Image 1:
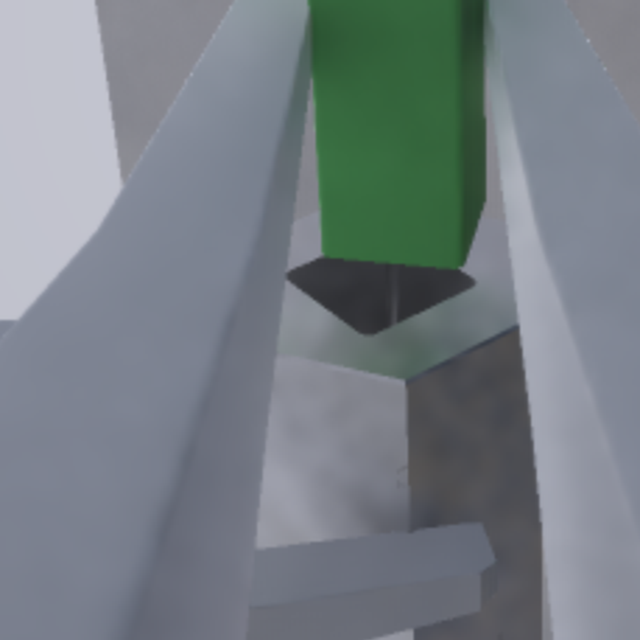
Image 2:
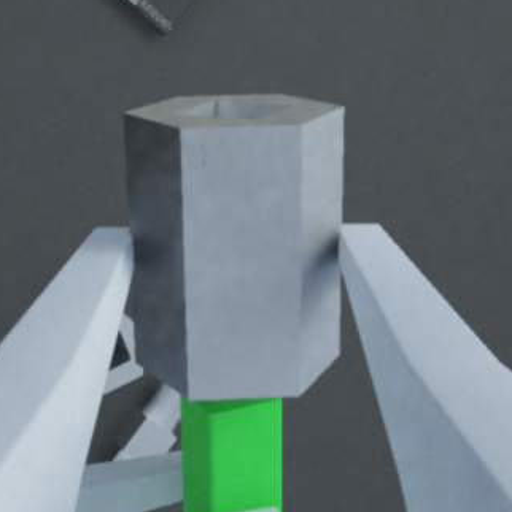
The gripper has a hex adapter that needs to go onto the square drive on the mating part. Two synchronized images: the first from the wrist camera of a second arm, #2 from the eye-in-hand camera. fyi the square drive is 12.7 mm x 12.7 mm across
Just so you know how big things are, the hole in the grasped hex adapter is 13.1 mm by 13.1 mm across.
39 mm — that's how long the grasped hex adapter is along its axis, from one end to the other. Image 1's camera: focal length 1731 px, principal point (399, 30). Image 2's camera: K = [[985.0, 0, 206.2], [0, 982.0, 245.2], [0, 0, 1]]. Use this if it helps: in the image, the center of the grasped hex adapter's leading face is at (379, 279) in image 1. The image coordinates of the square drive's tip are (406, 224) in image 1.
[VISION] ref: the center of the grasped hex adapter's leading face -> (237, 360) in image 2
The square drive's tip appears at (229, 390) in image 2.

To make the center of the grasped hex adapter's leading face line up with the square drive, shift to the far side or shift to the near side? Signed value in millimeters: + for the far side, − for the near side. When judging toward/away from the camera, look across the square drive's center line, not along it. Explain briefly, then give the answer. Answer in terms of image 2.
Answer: Image 2: leading end at (237, 360), square drive at (229, 390)
Image 1: leading end at (379, 279), square drive at (406, 224)
Let g be the gap along the axis, d the offset away from image 2's camera, and s the offset to the right in image 2
s ≈ 1.3 mm
In image 2 it looks 4.6 mm out along the axis: 0.9 g + 0.43 d = 4.6
In image 1 it looks -2.5 mm across the axis (right is positive): 0.98 d - 0.2 s = -2.5
Solving: g = 6.2 mm, d = -2.3 mm
Final answer: 2.3
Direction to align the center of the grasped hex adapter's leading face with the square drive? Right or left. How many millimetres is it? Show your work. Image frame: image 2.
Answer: Leading end at (237, 360), square drive at (229, 390)
Gap along the axis ≈ 6.2 mm
Pushed straight on, it lands at (237, 396)
Its miss has a component of 8.1 px right
Scale that way ≈ 6.37 px/mm
Offset = 8.1 / 6.37 = 1.3 mm
Final answer: 1.3 mm left
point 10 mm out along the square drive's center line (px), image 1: (409, 318)
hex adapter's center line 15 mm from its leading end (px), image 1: (384, 413)
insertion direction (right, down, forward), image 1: [-0.03, -0.91, -0.42]
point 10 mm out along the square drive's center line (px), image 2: (228, 331)
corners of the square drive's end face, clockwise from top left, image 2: (177, 382), (249, 368), (283, 398), (208, 414)
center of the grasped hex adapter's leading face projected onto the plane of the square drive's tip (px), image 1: (377, 220)
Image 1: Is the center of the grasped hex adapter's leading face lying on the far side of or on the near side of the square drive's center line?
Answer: far side
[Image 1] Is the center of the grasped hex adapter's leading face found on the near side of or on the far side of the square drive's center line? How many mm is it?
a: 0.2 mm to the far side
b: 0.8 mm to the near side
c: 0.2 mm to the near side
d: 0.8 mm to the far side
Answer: d
